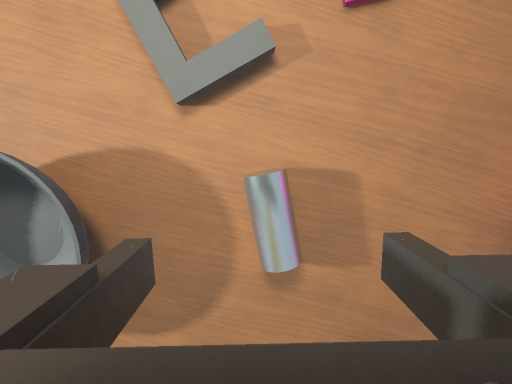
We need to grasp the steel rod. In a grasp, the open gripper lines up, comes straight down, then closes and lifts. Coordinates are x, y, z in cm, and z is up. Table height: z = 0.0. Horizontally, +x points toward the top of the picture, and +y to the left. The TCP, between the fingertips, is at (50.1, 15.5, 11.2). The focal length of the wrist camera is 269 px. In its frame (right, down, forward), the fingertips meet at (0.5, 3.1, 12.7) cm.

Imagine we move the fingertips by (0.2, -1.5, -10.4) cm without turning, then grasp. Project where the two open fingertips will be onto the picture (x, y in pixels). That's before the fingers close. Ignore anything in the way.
(217, 206) and (341, 203)

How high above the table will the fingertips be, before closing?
0.8 cm

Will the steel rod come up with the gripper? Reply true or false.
true

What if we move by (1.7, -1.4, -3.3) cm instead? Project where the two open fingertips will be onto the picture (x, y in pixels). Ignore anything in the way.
(197, 208) and (380, 204)
